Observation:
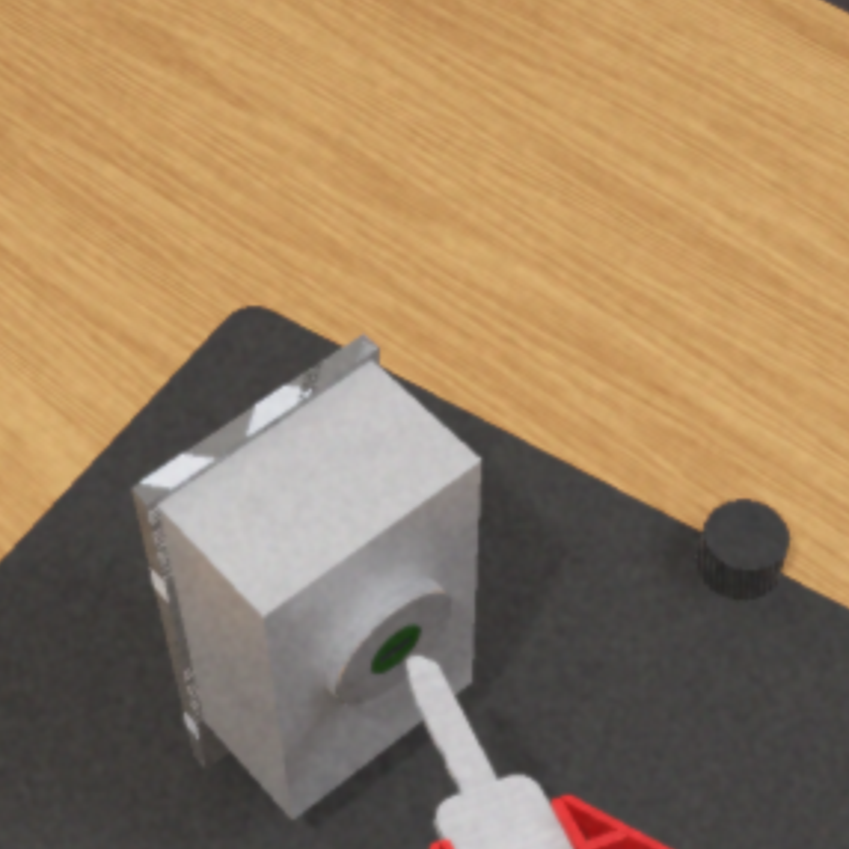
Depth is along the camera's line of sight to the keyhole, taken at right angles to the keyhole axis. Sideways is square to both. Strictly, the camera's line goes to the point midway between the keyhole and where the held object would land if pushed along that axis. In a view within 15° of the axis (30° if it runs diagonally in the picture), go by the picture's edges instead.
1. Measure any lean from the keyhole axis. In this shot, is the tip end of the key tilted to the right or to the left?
It's tilted to the right.
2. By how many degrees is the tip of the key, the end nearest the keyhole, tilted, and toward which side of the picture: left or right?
16° to the right
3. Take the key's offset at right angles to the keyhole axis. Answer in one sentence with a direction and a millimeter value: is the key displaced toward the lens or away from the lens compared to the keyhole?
It is displaced 13.9 mm toward the lens.
